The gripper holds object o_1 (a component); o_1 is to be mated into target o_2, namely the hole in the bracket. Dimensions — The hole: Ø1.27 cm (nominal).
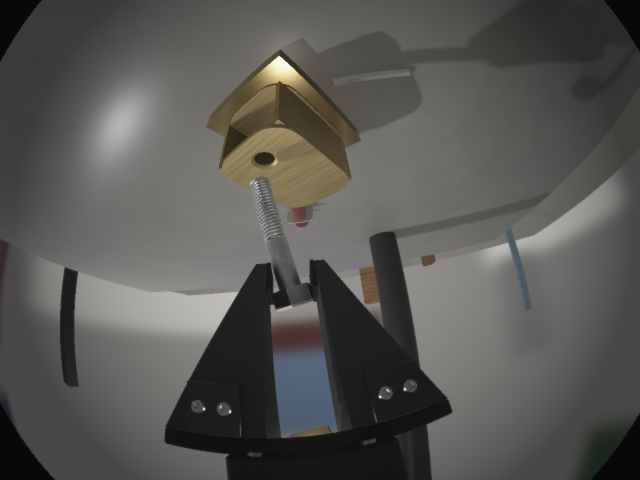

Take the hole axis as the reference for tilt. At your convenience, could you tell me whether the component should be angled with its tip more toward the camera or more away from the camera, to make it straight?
Away
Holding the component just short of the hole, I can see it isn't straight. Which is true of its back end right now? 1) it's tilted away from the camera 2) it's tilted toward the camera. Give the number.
1
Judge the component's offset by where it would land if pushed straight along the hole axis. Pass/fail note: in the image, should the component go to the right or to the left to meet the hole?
To the right
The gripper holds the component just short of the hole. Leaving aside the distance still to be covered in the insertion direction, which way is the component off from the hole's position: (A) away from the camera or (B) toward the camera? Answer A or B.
A
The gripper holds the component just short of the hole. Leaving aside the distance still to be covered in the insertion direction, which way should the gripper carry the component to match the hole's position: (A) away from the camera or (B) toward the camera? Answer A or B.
B
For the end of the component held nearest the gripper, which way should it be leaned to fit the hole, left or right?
left
